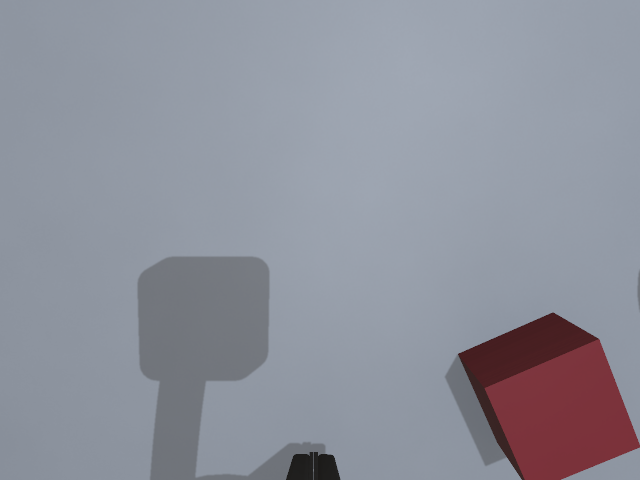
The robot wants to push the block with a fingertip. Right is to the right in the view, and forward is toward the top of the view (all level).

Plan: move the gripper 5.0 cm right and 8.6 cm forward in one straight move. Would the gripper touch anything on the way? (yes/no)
no

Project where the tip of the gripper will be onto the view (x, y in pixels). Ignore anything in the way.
(463, 231)

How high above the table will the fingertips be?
1.2 cm

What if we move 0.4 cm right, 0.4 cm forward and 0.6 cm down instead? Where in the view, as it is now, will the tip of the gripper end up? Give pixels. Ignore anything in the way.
(324, 443)

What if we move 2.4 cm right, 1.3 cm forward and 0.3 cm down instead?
(379, 428)
